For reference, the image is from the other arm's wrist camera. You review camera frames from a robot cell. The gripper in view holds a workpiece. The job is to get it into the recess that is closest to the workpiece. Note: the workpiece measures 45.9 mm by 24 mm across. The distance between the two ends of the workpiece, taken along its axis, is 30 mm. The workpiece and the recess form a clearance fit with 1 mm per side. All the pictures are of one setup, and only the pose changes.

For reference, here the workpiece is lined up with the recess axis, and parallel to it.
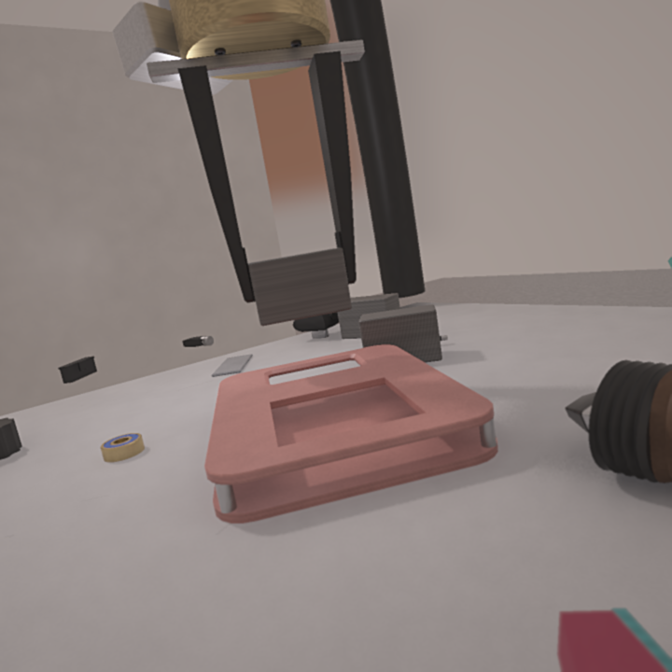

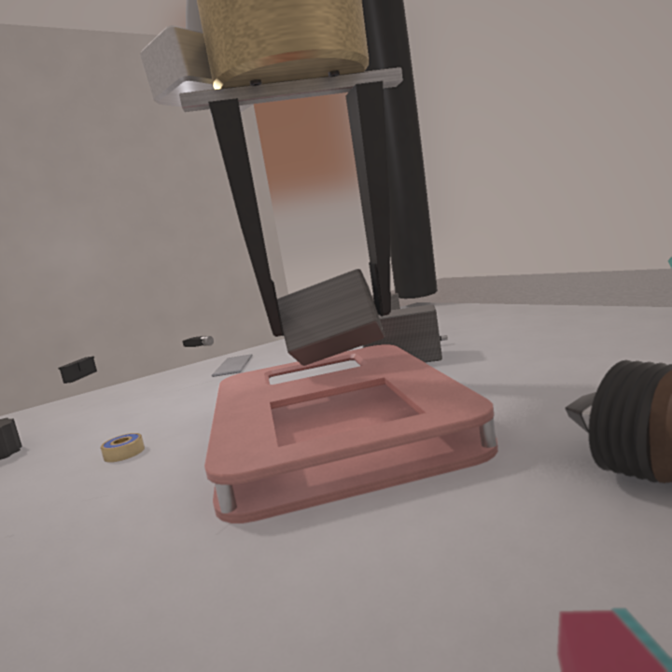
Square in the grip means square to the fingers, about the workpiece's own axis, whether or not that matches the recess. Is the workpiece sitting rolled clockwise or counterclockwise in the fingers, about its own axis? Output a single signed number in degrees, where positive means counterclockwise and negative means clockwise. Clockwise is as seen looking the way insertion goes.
-19
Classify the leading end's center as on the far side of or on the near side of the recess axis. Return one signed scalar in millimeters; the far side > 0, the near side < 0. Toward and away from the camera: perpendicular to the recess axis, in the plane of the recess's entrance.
-12
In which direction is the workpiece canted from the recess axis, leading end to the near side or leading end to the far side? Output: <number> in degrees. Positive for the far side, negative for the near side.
-34
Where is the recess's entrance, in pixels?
(314, 368)
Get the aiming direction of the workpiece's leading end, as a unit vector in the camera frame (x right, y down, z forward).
[0.25, 0.88, -0.40]

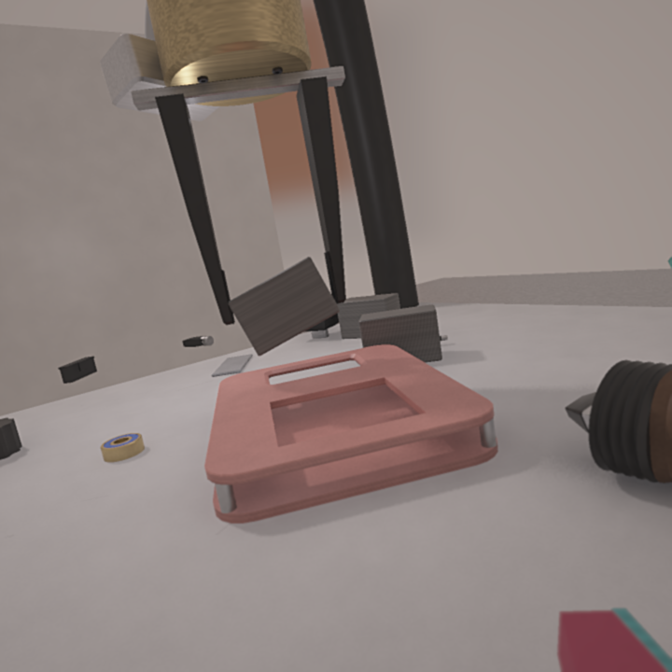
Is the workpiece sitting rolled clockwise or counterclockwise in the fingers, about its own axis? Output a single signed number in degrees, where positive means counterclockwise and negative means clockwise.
-8
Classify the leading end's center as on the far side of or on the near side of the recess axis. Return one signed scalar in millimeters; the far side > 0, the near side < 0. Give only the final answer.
-2
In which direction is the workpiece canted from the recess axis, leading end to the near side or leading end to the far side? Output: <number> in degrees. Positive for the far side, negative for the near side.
-7
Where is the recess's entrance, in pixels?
(314, 368)
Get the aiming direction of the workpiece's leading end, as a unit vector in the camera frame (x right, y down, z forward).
[0.49, 0.87, 0.09]

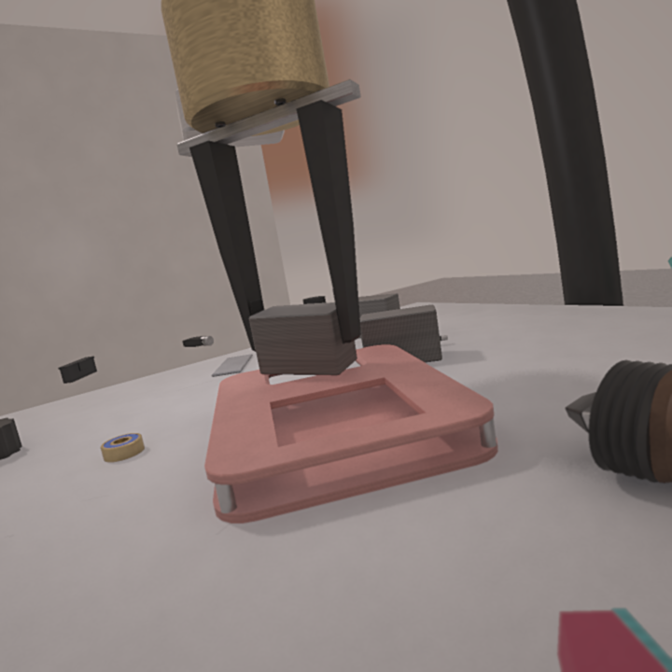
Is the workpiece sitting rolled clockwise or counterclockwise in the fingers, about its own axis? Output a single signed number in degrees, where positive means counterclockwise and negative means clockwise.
0
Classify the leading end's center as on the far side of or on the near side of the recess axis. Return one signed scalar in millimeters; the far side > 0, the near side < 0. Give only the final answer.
-4
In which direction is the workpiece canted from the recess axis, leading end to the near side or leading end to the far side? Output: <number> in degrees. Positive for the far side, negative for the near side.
4
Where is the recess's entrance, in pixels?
(314, 368)
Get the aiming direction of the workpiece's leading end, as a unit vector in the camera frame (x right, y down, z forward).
[0.15, 0.95, 0.26]

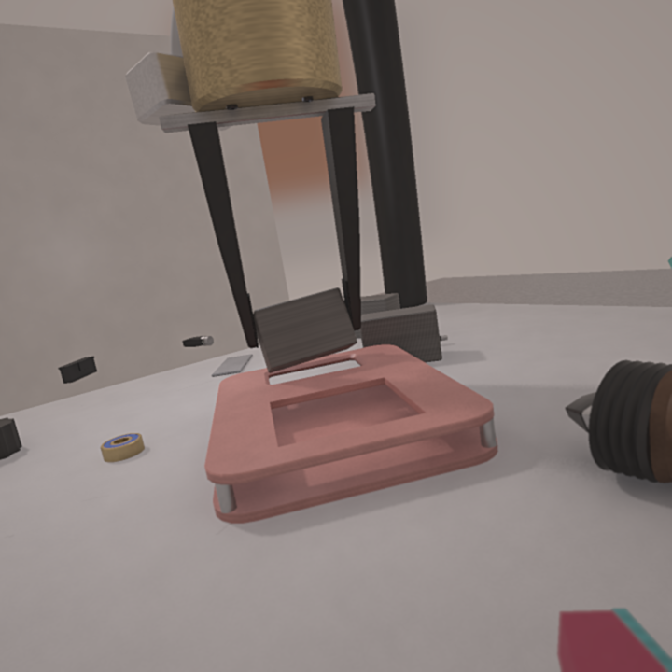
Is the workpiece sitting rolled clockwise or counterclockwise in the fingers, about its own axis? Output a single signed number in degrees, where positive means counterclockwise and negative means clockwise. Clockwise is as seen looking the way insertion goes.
5
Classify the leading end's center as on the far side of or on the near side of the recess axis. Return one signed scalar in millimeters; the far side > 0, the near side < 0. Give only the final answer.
0
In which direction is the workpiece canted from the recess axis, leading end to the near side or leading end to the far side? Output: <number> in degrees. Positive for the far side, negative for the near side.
-17
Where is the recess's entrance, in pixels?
(314, 368)
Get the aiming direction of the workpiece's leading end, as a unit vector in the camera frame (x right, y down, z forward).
[0.31, 0.95, -0.10]

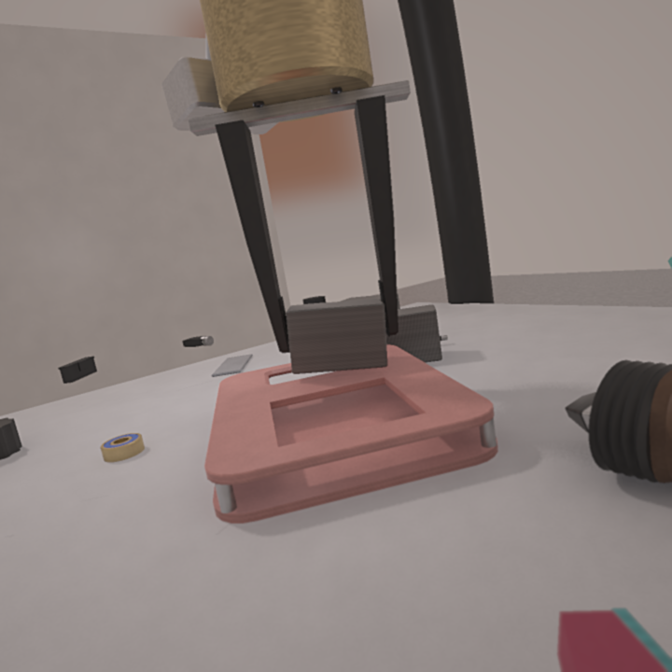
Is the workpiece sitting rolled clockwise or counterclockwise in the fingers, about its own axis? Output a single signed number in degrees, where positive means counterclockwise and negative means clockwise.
0
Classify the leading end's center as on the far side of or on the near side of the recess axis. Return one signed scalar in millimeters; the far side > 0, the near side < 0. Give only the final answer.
-12
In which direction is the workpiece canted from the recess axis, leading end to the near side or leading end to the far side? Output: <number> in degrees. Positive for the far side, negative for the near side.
0
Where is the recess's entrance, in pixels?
(314, 368)
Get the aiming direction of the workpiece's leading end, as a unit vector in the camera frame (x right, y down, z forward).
[0.08, 0.98, 0.18]

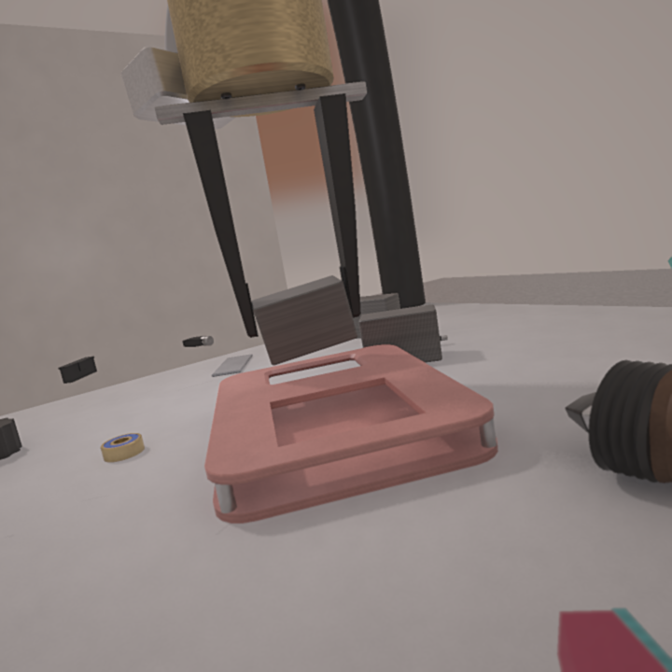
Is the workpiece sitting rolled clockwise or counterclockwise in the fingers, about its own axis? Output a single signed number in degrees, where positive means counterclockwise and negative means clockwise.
0
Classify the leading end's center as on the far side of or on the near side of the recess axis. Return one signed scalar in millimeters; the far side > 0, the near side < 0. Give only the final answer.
4
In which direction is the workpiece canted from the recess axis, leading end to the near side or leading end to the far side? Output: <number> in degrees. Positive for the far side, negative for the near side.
6
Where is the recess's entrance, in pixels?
(314, 368)
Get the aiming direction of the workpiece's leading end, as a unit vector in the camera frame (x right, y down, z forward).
[0.26, 0.92, 0.30]

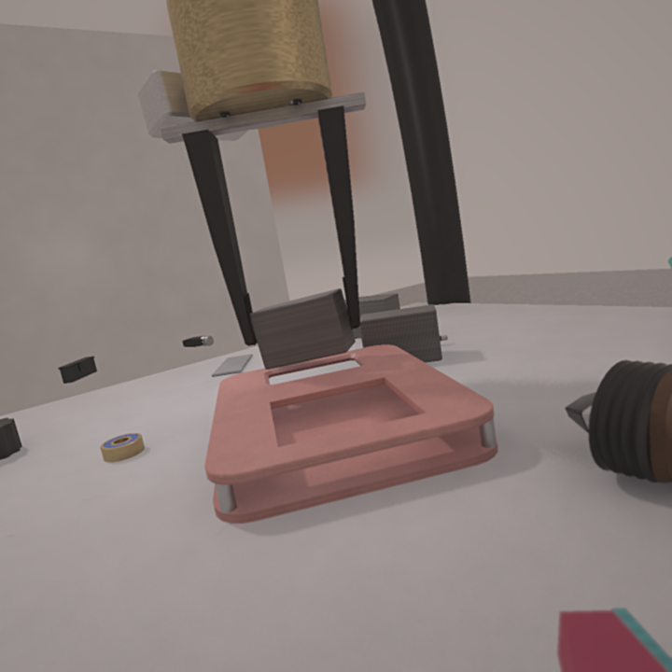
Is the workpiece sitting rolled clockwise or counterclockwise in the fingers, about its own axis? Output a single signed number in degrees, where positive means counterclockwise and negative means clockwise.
-14
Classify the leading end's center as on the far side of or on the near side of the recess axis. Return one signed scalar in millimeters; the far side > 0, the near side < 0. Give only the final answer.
6
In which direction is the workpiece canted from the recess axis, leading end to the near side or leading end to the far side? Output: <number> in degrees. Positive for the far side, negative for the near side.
-2
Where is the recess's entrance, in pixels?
(314, 368)
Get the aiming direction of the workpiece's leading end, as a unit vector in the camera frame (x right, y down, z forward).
[0.26, 0.95, 0.15]
